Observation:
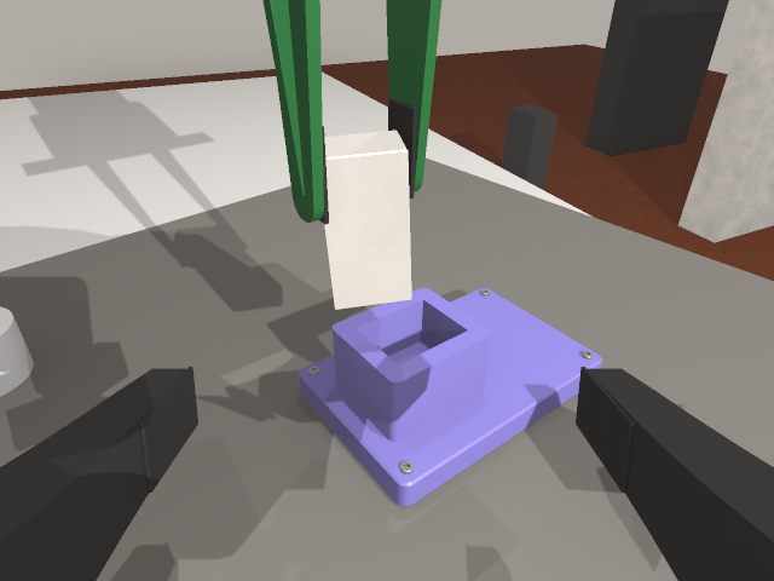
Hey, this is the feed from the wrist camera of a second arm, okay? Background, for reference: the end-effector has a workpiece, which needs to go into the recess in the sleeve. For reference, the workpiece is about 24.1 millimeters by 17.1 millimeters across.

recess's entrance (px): (411, 329)
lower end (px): (370, 290)
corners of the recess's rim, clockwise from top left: (355, 328), (423, 299), (467, 330), (398, 364)
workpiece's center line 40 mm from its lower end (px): (361, 174)
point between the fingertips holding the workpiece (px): (360, 204)
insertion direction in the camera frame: [-0.01, 0.84, 0.54]
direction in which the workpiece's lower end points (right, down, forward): [0.05, 0.82, 0.57]
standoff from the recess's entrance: 22.8 mm
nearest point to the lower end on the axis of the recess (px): (414, 275)
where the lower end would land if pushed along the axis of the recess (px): (370, 346)
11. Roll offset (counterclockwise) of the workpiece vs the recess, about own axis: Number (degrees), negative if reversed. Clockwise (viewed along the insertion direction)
-28
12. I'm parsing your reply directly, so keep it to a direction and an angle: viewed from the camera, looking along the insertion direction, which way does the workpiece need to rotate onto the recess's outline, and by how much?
counterclockwise 28°
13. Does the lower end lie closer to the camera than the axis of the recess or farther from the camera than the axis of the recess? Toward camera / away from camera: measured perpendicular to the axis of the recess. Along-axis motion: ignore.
closer
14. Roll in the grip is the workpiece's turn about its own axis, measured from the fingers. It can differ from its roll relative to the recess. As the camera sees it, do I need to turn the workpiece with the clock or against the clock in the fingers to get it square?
against
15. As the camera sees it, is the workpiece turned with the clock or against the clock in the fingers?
with
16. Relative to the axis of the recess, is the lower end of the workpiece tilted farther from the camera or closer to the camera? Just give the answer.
farther
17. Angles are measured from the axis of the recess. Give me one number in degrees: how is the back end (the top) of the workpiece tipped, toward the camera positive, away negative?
+2°
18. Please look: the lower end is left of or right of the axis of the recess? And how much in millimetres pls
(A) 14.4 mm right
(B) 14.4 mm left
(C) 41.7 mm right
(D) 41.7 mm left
B
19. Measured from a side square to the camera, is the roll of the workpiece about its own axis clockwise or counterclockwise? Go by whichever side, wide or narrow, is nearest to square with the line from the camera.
counterclockwise
